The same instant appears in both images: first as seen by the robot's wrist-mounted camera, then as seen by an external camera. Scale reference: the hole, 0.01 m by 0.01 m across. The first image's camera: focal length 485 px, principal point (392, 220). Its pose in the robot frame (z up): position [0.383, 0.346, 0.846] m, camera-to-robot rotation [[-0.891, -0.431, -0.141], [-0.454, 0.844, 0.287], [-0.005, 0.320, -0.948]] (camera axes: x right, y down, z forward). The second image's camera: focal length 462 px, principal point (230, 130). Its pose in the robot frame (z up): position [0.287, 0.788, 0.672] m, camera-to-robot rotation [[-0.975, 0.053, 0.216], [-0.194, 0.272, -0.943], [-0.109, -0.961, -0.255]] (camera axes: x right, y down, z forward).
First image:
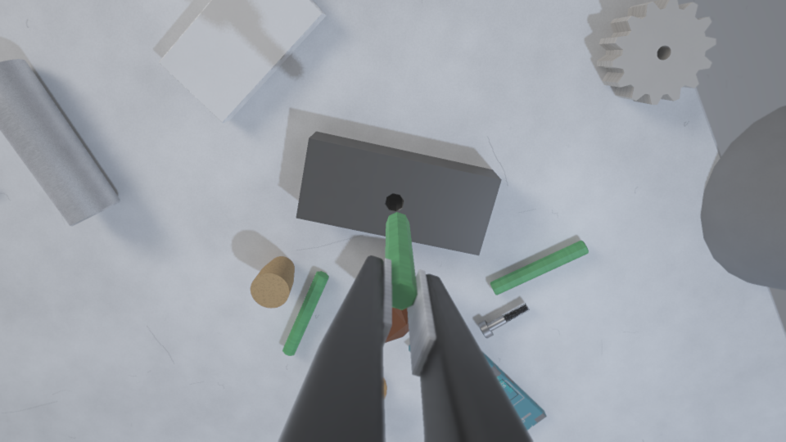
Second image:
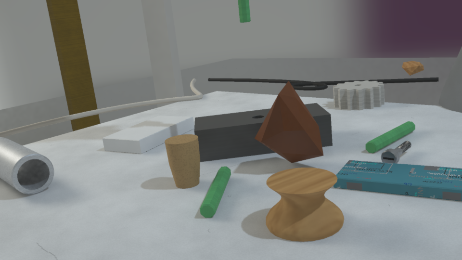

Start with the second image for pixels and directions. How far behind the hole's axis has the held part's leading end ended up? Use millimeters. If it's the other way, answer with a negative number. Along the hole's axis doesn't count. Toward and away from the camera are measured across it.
+14.1
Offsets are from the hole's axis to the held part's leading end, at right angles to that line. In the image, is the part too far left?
Yes
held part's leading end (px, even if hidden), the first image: (397, 222)
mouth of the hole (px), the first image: (394, 202)
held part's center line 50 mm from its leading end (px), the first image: (400, 274)
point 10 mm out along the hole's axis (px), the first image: (394, 207)
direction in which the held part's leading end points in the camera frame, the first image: [-0.01, -0.32, 0.95]
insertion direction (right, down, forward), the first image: [0.00, -0.32, 0.95]
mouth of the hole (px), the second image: (258, 116)
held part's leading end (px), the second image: (245, 22)
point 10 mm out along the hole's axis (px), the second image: (257, 105)
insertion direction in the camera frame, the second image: [0.11, 0.96, 0.26]
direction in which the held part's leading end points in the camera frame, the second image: [0.10, 0.96, 0.25]
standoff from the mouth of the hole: 77.3 mm
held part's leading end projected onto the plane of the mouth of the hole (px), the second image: (254, 113)
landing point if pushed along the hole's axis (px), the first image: (397, 178)
